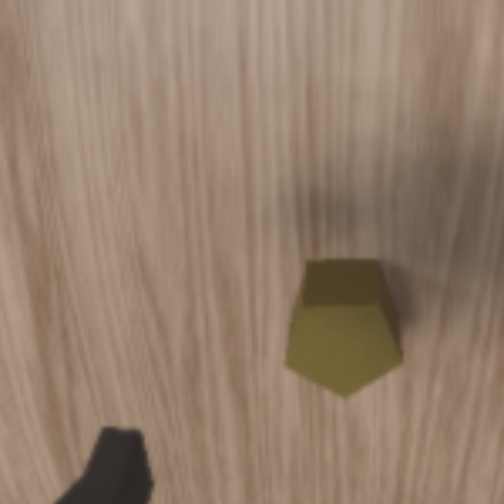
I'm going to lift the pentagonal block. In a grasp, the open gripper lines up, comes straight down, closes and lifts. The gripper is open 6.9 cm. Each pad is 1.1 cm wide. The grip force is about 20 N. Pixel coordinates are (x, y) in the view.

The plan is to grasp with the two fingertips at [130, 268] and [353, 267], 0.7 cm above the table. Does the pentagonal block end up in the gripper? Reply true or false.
false
